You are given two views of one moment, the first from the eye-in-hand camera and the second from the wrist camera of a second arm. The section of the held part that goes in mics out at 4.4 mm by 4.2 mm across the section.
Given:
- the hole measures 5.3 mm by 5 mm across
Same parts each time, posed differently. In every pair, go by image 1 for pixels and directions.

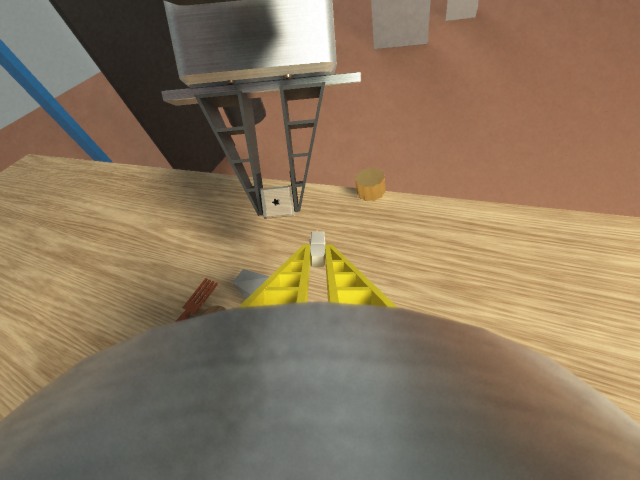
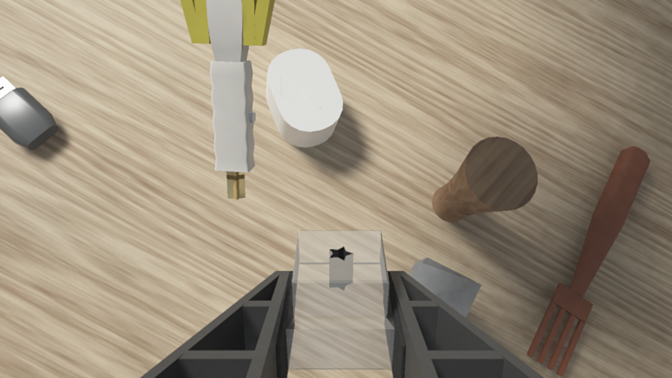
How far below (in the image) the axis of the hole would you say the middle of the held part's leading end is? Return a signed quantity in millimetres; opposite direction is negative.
21

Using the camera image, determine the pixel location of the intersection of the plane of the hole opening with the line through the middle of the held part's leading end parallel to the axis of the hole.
(317,233)

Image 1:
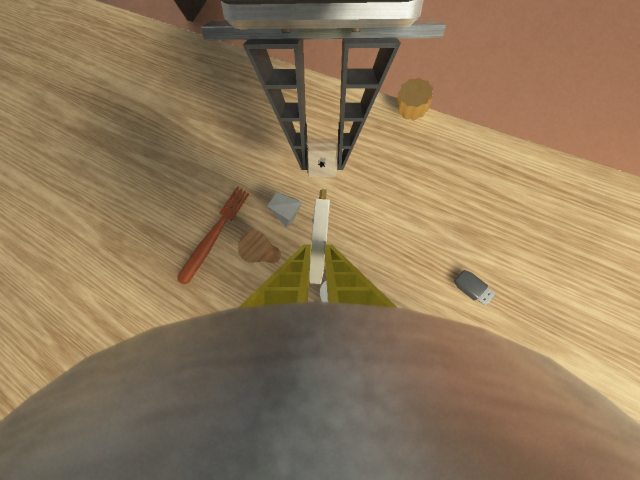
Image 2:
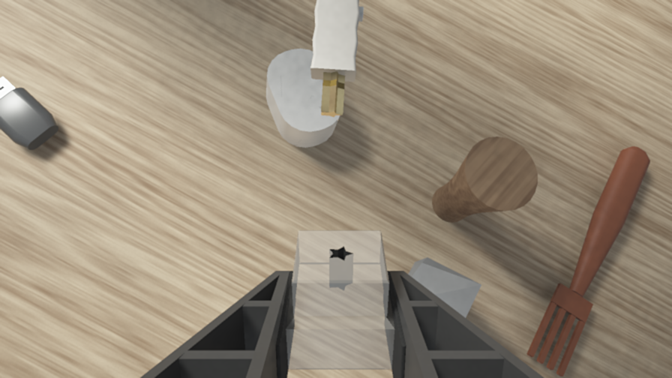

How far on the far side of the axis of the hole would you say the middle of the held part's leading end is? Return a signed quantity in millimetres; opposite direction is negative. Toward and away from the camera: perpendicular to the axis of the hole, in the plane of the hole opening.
5

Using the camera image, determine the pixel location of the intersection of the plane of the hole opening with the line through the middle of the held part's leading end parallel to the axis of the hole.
(324,171)

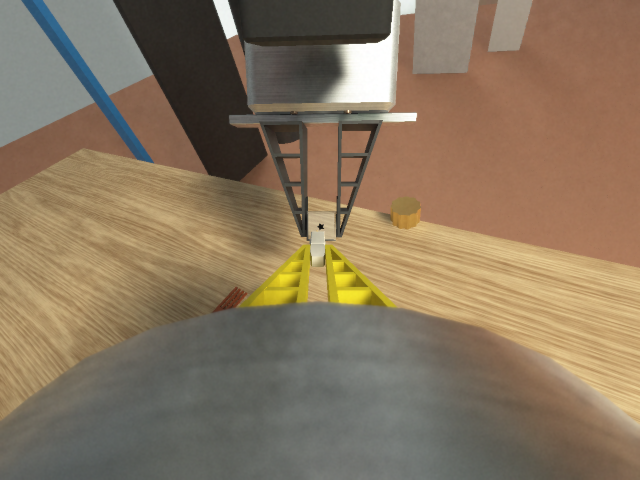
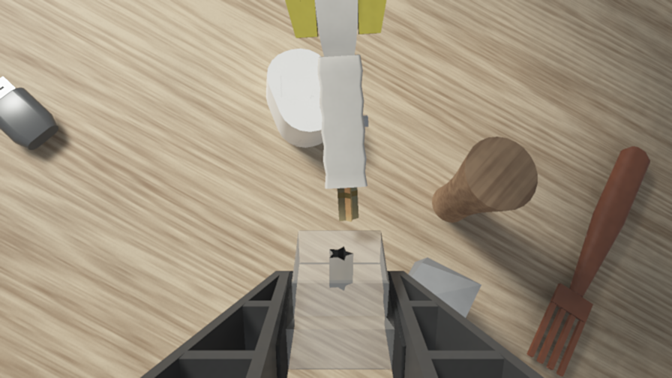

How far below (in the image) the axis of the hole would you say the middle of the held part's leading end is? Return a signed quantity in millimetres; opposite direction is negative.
4

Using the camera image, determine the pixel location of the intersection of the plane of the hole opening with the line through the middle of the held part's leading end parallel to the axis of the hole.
(318,232)

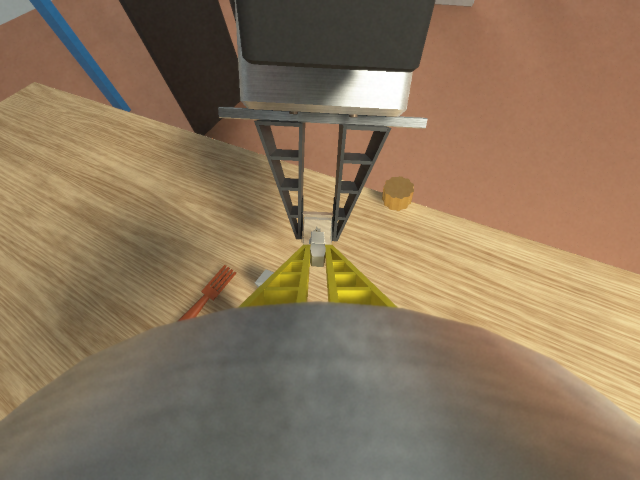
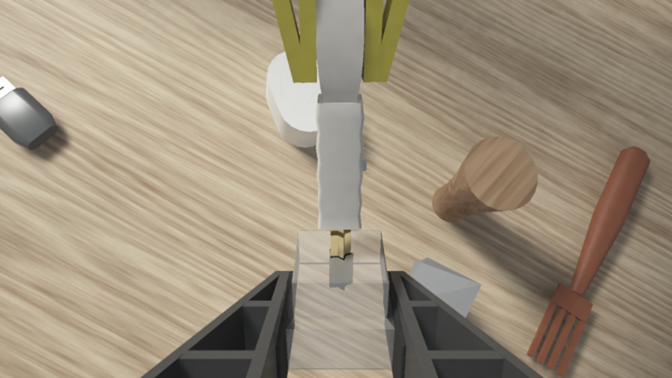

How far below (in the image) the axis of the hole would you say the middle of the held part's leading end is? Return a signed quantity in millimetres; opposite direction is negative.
0

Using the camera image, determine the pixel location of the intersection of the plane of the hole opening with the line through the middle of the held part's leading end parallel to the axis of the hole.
(317,233)
